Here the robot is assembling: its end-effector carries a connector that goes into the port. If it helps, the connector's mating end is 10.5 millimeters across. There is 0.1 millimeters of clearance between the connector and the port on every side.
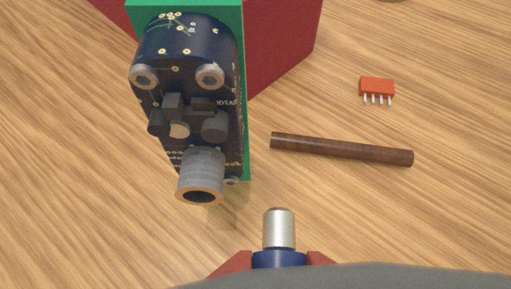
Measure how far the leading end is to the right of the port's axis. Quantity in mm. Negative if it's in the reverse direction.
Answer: 26
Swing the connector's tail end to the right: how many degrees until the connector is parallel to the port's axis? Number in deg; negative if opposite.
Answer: 1
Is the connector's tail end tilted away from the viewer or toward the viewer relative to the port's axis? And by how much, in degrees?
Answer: 2 degrees away
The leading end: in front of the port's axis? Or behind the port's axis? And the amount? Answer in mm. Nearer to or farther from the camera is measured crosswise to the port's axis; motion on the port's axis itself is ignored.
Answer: 2 mm behind
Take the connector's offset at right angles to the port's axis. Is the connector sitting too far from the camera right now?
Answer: Yes
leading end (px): (278, 210)
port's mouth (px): (199, 196)
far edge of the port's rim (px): (200, 202)
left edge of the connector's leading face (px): (267, 209)
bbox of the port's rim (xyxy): [182, 190, 215, 202]
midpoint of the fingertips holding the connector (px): (278, 261)
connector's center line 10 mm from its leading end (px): (278, 241)
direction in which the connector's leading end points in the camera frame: [0.03, -0.86, 0.51]
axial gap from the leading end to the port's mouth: 3 mm
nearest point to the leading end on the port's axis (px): (198, 204)
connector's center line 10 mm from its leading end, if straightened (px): (279, 241)
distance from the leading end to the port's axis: 26 mm
